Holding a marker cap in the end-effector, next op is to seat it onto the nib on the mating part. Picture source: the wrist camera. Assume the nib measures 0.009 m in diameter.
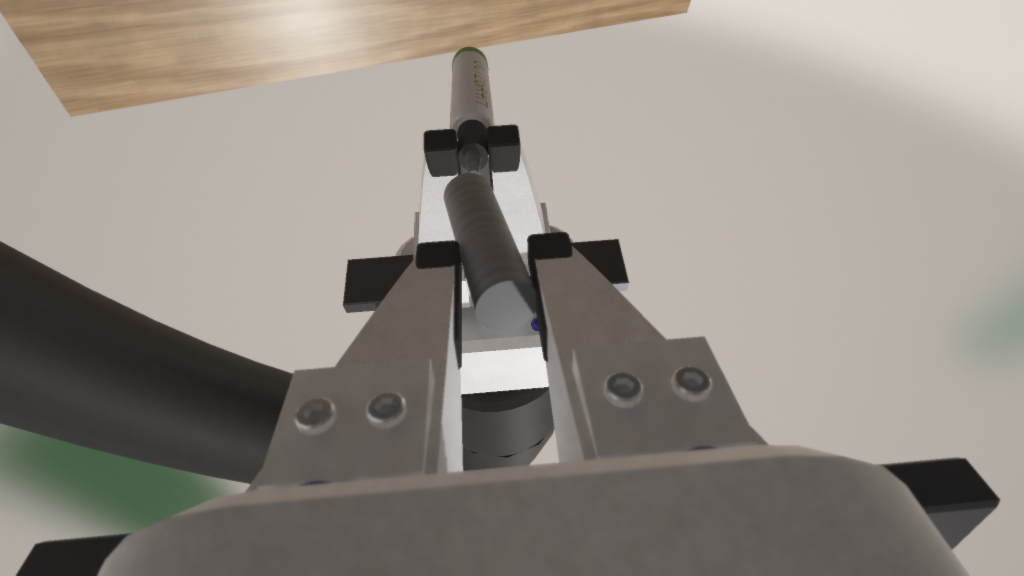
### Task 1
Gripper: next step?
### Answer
Tilt the marker cap's back end 9° left, pivoting on its leading end. Move the marker cap 1.6 mm right. Then guide it straight on.
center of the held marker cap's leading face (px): [467, 194]
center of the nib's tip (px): [473, 175]
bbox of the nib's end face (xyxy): [468, 170, 479, 179]
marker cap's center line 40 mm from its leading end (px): [505, 299]
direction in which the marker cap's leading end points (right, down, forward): [-0.24, -0.63, 0.74]
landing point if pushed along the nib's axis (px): [467, 176]
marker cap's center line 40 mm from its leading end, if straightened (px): [469, 301]
